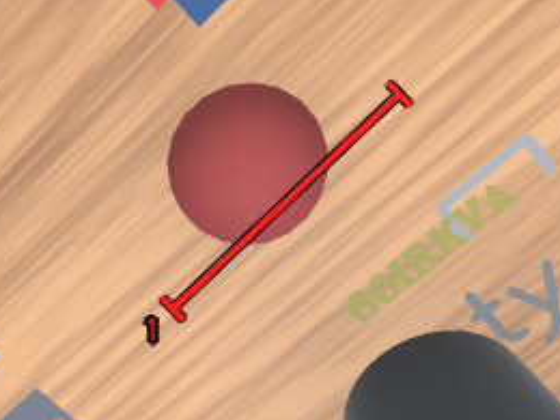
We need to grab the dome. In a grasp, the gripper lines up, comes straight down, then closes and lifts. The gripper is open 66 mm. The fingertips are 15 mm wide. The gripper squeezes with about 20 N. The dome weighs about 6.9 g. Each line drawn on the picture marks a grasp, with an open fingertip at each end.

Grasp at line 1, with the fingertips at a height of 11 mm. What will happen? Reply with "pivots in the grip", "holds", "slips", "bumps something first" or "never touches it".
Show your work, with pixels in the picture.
Open fingertips: [173, 308] and [399, 94]
Way in: clear.
The fingers overlap it by 6 mm from their tips.
They meet a corner or a slope.
That's too steep for friction to hold.
Answer: slips
